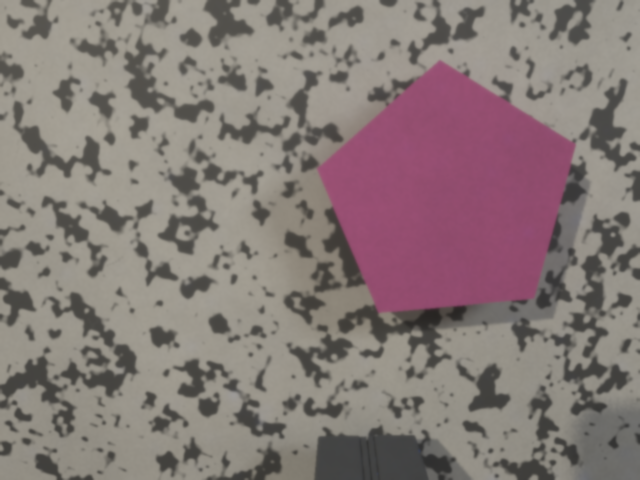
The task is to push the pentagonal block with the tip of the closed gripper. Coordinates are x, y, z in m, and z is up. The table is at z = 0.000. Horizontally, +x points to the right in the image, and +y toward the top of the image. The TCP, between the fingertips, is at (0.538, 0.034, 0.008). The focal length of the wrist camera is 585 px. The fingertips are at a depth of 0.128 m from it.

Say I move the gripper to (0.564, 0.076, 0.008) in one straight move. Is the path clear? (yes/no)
no
